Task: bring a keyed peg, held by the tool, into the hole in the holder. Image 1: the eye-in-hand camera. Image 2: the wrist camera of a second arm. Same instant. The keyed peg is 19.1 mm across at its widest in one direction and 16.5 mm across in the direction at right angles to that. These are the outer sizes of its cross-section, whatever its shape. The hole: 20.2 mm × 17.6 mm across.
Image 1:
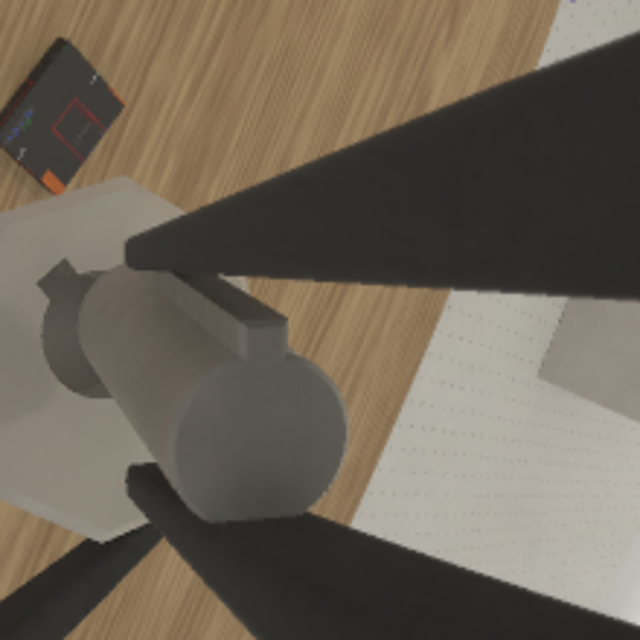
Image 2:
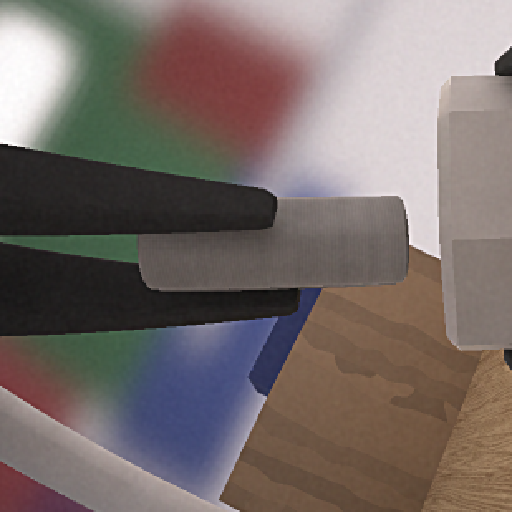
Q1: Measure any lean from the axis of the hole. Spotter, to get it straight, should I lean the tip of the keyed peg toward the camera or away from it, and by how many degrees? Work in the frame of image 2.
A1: Toward the camera, 16.4°
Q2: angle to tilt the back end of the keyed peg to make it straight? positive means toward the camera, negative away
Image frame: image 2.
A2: -16.4°
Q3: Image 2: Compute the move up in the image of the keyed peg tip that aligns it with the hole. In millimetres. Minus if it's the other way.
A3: -0.3
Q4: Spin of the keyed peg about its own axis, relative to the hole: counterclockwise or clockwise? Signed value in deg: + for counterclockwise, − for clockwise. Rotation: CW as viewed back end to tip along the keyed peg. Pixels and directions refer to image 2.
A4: -37.1
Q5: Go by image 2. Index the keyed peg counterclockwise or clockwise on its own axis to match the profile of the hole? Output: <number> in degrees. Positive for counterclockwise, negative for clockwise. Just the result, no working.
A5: 37.1
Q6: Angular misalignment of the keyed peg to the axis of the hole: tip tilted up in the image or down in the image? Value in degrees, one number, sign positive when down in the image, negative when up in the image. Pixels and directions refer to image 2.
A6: -0.8
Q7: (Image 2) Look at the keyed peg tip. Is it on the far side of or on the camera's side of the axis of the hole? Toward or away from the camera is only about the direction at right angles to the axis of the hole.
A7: far side
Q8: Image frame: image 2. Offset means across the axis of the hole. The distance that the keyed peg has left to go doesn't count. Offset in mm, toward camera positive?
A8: -2.5 mm
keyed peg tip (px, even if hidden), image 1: (139, 322)
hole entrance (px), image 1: (102, 334)
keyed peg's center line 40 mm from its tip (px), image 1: (233, 416)
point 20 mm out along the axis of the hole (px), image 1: (166, 338)
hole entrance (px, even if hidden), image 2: (445, 239)
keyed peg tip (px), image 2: (401, 238)
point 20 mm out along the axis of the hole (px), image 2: (339, 241)
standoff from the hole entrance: 8.4 mm
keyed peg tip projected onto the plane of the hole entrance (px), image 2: (445, 237)
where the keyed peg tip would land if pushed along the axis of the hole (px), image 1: (114, 321)
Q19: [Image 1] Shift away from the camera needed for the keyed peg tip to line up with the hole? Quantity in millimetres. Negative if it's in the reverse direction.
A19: -1.7
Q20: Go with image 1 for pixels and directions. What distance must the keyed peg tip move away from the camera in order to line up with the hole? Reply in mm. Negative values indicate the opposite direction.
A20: -1.7
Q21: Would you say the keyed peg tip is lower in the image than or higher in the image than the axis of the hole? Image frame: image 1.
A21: higher
